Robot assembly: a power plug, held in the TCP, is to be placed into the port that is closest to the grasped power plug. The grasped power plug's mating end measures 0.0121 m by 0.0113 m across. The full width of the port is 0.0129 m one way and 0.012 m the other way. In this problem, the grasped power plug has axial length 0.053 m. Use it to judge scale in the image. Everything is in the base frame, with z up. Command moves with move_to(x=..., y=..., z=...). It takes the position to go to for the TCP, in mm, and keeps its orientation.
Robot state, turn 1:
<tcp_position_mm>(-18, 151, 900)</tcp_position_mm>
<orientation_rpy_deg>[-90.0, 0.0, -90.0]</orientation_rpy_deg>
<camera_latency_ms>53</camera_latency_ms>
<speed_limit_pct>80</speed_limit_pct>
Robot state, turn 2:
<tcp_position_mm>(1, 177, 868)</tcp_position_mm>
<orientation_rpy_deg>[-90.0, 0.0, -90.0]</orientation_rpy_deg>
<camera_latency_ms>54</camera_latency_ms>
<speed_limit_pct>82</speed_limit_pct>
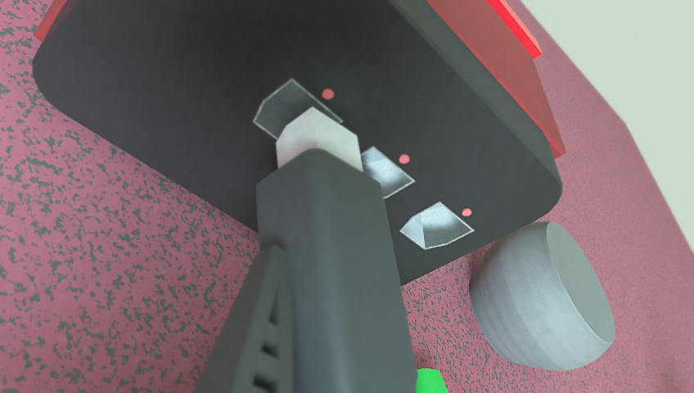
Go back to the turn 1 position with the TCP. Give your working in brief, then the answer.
Now at (1, 177, 868)
Move by (-19, -26, 32)
x: 1 - 19 = -18
y: 177 - 26 = 151
z: 868 + 32 = 900
Final answer: move_to(x=-18, y=151, z=900)

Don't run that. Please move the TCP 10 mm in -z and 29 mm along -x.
move_to(x=-28, y=177, z=858)
